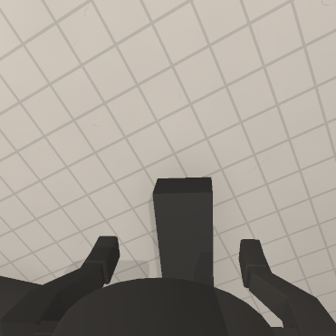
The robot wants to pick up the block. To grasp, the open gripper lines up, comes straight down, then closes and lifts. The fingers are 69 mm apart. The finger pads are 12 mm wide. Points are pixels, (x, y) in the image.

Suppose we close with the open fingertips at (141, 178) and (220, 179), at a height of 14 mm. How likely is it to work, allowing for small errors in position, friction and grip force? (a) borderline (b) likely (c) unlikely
a
